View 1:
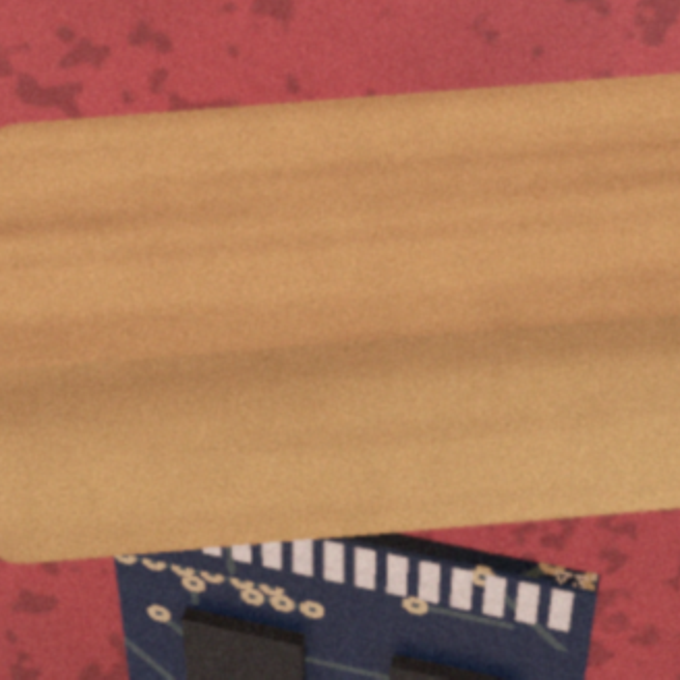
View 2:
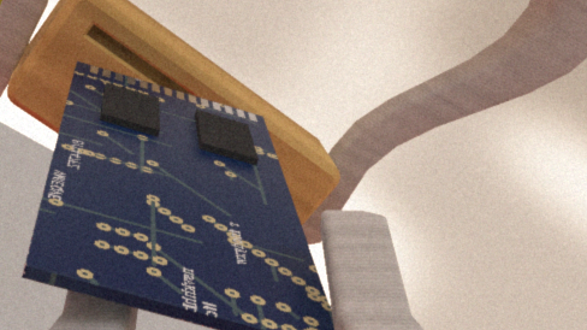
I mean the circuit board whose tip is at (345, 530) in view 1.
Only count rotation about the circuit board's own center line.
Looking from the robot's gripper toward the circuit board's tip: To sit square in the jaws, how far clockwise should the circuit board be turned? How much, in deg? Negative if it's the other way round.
-20
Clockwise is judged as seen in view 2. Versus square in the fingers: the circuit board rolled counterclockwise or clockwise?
clockwise
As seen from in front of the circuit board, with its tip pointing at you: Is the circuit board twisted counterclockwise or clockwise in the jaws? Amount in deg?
counterclockwise, 20°
